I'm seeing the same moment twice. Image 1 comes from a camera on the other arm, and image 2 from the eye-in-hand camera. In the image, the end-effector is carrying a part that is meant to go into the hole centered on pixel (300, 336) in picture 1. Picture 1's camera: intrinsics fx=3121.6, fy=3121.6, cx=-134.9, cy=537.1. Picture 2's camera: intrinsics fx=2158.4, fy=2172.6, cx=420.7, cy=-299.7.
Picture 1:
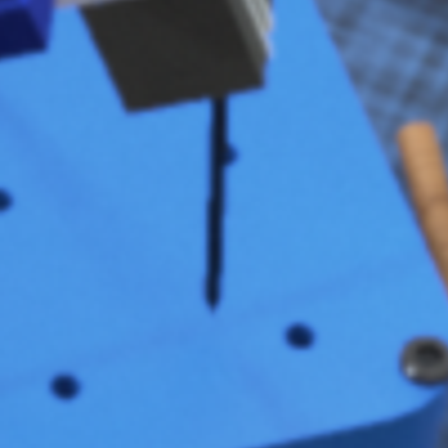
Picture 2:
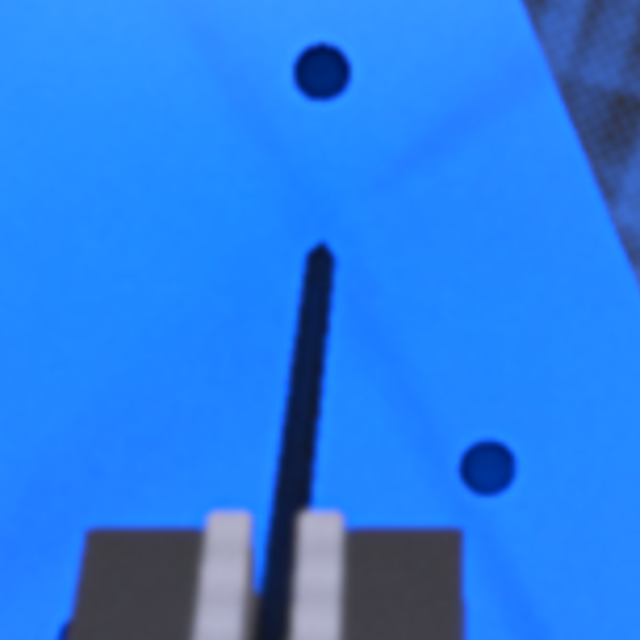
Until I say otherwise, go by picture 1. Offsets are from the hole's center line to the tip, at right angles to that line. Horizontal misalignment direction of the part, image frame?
left

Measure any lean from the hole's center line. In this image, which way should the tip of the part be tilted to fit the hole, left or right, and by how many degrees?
Left, 4 degrees

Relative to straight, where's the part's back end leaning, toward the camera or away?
It's leaning away from the camera.
